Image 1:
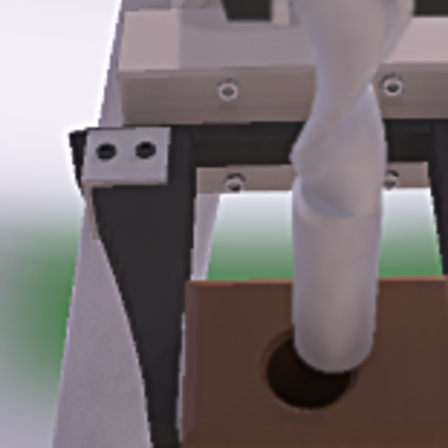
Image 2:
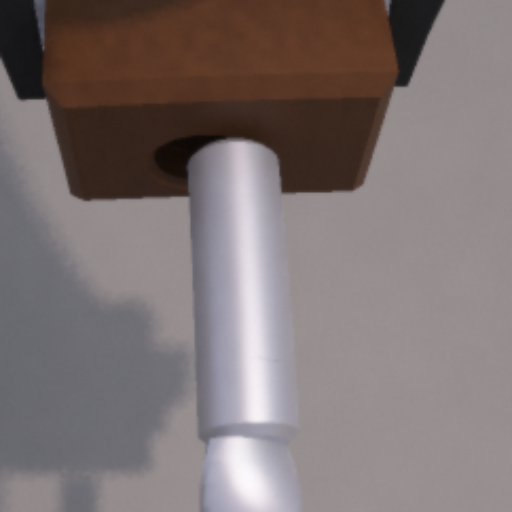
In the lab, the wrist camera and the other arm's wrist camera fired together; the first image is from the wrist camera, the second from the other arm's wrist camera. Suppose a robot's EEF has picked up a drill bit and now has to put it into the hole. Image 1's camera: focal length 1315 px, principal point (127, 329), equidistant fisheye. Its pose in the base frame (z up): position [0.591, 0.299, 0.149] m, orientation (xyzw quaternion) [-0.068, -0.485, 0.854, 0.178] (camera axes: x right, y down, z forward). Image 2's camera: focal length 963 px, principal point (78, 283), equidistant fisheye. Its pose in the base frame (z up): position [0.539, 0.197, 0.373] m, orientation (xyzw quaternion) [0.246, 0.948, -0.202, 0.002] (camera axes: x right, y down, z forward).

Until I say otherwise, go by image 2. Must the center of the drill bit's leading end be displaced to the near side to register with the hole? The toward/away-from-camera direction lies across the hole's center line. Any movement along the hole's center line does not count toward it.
no

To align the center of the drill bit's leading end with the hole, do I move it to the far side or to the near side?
far side
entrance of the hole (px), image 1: (309, 368)
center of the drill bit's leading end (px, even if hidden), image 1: (333, 341)
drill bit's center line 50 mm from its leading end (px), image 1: (338, 142)
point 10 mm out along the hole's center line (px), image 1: (309, 335)
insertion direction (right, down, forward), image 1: [0.12, 0.52, 0.85]
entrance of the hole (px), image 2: (202, 164)
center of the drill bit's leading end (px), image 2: (232, 157)
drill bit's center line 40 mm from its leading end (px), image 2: (248, 442)
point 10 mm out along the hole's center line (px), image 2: (206, 227)
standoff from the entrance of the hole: 1.3 mm
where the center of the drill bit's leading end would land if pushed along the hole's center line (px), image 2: (231, 148)
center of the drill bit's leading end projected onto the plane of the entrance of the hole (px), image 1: (333, 345)
